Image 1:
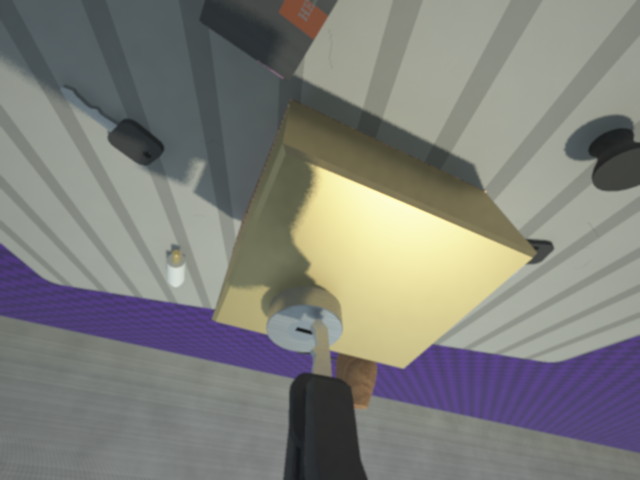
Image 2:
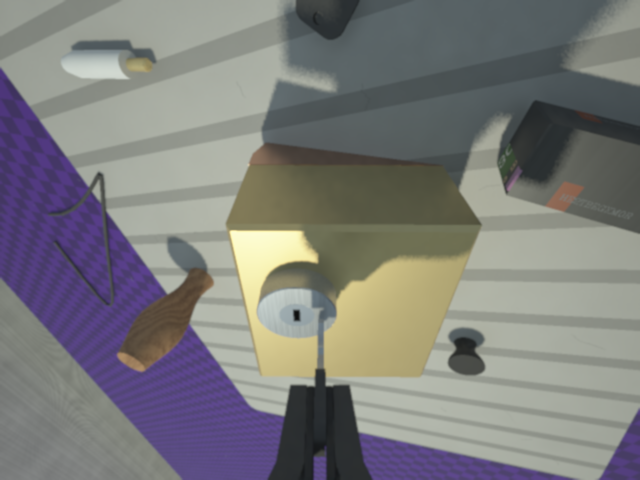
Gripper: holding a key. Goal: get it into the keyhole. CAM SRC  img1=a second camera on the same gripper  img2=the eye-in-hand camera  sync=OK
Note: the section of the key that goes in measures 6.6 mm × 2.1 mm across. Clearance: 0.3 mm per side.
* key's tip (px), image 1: (317, 321)
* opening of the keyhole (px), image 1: (304, 330)
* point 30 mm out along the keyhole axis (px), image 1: (302, 414)
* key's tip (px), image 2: (320, 320)
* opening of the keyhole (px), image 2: (296, 315)
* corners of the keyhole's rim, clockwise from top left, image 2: (292, 309), (300, 309), (300, 321), (293, 321)
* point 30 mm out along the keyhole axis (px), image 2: (290, 401)
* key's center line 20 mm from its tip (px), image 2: (320, 375)
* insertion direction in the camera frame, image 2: [0.00, -0.63, 0.78]
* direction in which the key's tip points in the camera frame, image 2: [0.01, -0.66, 0.75]
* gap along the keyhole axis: 1 mm
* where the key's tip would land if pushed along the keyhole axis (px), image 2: (320, 318)
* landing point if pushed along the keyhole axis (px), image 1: (317, 318)
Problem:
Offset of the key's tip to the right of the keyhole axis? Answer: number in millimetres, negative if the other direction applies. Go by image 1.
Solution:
5
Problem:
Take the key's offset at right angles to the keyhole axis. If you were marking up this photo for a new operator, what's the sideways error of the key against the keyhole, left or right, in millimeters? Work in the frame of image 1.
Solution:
Right, 5 mm
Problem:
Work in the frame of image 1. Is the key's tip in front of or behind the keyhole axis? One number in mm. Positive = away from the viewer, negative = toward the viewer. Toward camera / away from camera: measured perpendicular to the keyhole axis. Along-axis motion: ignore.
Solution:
-7
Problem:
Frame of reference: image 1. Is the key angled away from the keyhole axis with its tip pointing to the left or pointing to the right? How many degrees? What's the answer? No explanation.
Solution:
left, 2°
